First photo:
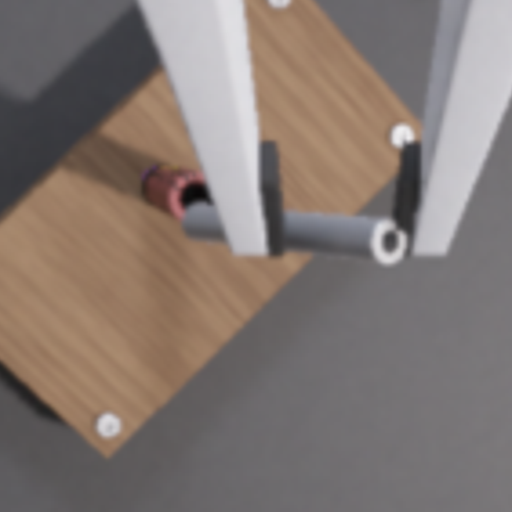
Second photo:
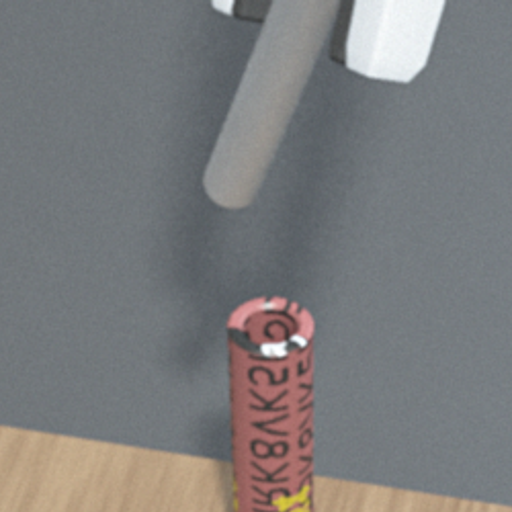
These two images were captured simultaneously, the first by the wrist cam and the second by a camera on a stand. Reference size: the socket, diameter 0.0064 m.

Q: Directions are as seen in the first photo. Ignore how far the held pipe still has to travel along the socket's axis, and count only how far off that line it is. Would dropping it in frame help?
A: No
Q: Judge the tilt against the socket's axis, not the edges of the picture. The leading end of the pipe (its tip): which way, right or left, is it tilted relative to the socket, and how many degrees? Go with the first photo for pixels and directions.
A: Left, 25°
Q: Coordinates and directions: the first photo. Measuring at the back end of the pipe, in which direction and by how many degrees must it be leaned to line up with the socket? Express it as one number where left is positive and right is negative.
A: +25°
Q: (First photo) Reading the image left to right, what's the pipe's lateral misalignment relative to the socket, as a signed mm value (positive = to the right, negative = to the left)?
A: -3.1 mm
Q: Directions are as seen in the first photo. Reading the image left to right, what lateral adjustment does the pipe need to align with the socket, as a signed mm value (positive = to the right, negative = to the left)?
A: +3.1 mm
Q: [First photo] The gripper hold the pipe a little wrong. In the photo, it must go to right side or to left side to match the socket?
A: Right side
